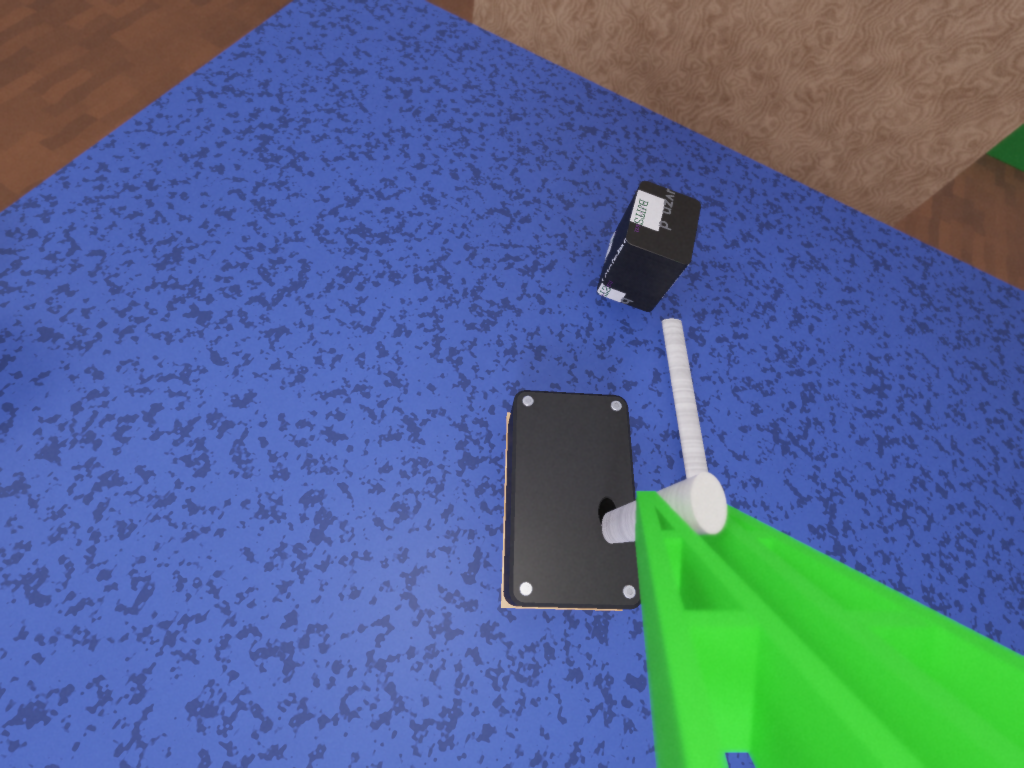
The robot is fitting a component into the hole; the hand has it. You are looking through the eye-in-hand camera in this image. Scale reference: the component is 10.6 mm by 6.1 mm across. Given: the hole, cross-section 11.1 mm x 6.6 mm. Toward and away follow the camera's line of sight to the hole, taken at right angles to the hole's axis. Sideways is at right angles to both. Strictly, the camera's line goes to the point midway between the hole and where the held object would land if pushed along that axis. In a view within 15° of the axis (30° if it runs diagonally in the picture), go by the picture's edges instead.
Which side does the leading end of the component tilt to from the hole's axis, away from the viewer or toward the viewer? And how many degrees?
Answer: away, 7 degrees
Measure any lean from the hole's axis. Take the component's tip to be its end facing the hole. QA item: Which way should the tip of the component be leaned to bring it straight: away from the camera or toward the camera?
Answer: The tip should be leaned 7° toward the camera.
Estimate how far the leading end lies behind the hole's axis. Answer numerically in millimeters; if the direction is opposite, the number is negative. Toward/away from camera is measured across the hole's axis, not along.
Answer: -2.6
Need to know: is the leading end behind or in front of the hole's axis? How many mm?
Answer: in front, 2.6 mm
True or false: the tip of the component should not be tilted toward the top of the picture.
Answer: True
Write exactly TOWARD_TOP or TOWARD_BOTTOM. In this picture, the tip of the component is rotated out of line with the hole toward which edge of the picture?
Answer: TOWARD_TOP
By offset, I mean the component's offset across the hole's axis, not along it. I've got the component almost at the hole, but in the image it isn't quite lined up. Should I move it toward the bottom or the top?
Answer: top
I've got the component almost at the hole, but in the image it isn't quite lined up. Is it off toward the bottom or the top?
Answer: bottom
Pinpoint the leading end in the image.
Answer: (610, 527)
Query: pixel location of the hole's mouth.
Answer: (608, 513)
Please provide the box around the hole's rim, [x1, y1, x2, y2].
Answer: [599, 497, 617, 529]
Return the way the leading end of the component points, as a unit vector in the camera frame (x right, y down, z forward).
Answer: [0.00, 0.33, 0.94]
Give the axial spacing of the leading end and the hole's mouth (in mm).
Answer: 1.7 mm
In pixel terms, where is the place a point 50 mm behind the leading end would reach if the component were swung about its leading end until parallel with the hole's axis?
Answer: (662, 500)
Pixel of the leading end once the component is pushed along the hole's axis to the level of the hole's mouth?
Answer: (609, 528)
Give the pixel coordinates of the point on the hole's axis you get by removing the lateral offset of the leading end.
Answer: (609, 512)
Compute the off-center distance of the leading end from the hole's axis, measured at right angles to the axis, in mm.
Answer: 5.2 mm
